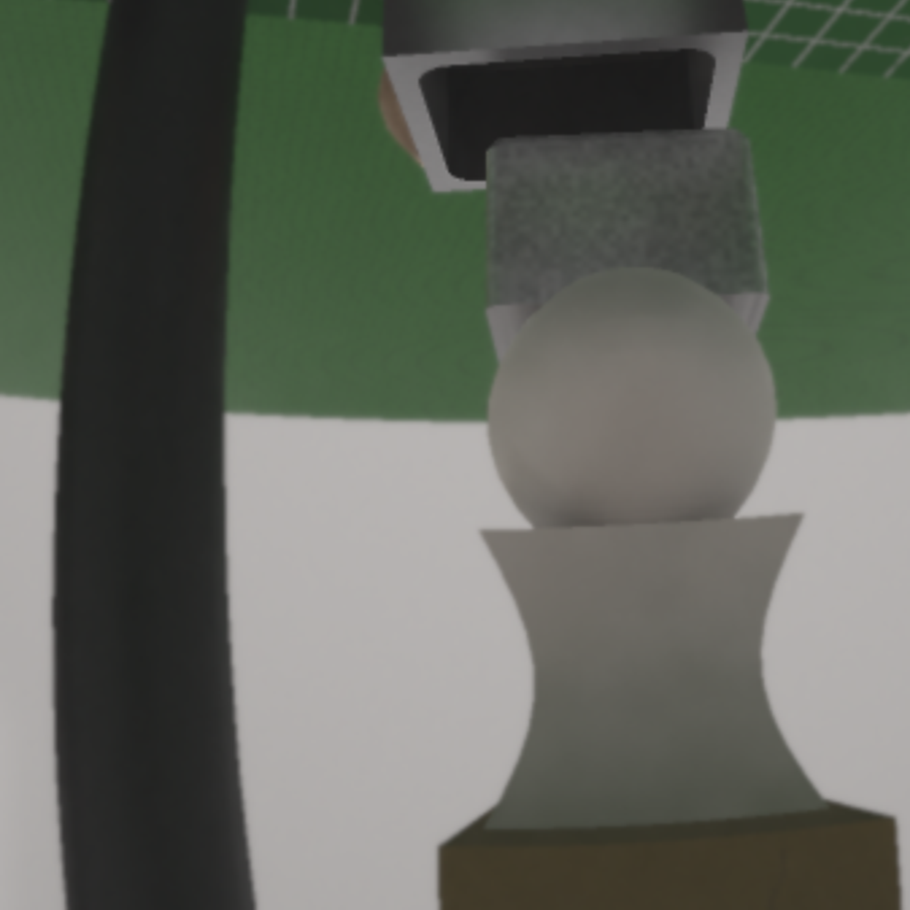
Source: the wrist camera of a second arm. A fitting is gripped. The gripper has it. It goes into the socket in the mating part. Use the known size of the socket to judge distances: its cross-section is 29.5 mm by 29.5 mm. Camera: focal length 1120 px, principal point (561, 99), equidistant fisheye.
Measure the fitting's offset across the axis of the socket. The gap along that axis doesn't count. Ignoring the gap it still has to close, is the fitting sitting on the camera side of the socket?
No
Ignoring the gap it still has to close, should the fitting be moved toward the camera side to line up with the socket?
Yes
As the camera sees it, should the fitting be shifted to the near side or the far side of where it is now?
the near side
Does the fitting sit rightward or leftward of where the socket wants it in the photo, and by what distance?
Rightward, 4.3 mm
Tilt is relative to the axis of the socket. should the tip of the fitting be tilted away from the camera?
no
